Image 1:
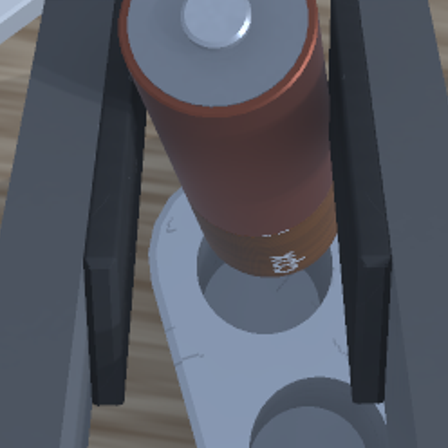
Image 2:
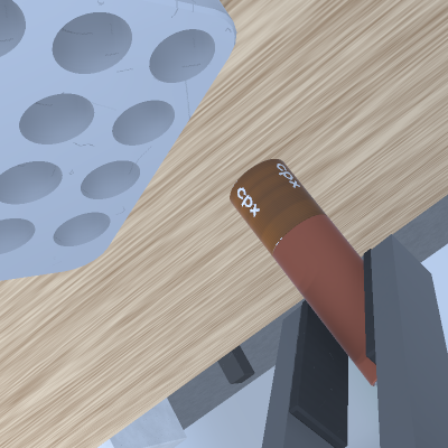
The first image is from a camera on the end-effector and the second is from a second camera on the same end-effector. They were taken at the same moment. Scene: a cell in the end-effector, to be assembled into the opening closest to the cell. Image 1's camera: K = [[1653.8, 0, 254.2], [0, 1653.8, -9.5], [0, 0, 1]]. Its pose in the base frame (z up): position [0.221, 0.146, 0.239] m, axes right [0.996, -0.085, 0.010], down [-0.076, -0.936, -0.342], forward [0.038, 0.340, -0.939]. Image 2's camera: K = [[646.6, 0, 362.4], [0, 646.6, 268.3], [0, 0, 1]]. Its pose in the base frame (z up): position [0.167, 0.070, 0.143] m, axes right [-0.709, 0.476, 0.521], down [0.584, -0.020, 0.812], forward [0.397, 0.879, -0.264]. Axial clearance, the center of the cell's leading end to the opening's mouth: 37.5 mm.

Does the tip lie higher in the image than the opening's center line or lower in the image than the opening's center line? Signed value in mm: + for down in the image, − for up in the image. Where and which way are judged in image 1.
1.2

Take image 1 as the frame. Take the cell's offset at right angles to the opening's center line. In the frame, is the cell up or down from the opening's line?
It's down from the line in the frame.

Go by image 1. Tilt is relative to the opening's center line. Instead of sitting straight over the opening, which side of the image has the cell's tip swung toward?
Right

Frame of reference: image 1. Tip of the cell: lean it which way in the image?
Left

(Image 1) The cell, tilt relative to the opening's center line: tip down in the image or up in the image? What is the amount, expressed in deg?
3 degrees down

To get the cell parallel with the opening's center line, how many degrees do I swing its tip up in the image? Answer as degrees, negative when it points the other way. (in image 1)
3

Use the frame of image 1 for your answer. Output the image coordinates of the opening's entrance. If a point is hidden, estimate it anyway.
[264, 265]

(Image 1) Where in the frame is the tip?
[270, 206]

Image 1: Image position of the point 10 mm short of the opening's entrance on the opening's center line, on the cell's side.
[266, 249]

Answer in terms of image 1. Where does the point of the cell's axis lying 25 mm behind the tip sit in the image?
[248, 128]

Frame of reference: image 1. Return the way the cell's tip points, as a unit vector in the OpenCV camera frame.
[0.08, 0.38, 0.92]

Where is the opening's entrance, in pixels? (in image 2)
[182, 57]

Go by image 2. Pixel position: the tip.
[256, 181]

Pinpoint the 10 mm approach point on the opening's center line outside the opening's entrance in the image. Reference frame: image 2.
[202, 88]

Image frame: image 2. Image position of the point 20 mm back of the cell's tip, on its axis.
[311, 250]

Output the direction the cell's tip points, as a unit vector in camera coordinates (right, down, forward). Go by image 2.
[-0.61, -0.75, 0.25]

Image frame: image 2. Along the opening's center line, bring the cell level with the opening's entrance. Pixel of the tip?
[179, 55]

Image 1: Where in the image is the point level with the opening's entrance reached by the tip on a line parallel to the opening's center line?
[264, 275]
